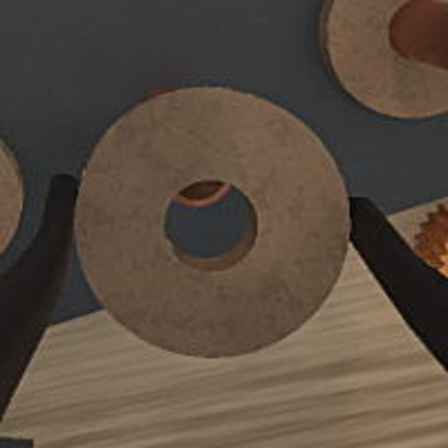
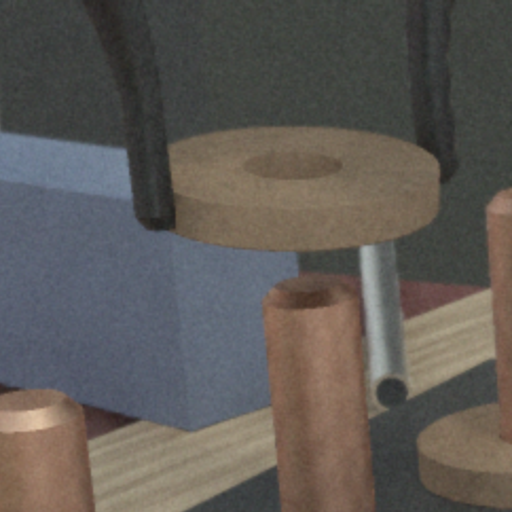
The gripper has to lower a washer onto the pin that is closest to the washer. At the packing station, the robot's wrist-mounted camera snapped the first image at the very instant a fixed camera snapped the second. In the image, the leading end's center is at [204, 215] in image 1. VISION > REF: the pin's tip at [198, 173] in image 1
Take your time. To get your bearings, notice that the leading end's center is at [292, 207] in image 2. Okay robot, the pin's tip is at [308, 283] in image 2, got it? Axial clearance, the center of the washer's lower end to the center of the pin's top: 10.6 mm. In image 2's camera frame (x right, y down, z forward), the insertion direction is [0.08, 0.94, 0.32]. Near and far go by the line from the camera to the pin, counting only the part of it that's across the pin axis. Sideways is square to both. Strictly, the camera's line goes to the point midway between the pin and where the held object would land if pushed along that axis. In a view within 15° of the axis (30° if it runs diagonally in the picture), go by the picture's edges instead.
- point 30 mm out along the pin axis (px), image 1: [236, 248]
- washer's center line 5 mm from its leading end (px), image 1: [209, 224]
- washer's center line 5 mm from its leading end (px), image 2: [292, 173]
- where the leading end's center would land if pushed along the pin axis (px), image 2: [299, 279]
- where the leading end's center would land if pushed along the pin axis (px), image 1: [193, 191]

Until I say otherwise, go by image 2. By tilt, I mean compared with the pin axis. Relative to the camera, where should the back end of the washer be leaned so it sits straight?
Away from the camera

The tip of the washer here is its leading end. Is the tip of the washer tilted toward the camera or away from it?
away

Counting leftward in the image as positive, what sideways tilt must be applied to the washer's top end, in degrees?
5°

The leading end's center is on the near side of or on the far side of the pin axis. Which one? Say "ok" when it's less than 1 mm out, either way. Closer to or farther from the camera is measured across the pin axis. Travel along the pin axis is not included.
far side
